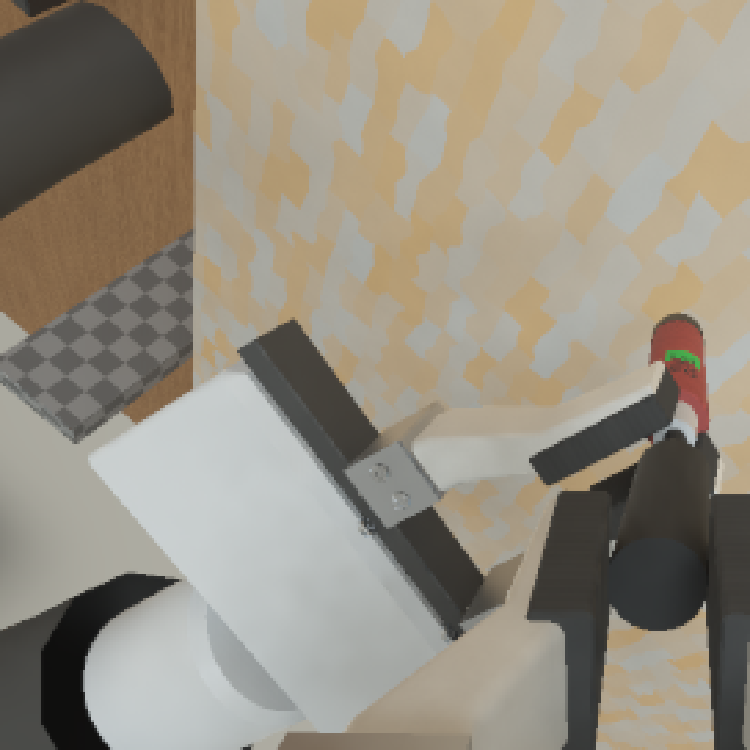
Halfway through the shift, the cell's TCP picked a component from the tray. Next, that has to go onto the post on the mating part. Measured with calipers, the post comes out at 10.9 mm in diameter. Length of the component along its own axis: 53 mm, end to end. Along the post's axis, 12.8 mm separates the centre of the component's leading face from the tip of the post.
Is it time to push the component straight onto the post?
No. Swing the component's back end 2° right and 5° to the far side, pivoting on its leading end. Then push it straight on.
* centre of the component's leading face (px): (673, 474)
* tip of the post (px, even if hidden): (673, 452)
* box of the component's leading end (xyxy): [636, 438, 709, 508]
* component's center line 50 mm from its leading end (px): (657, 576)
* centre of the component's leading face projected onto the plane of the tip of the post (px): (673, 451)
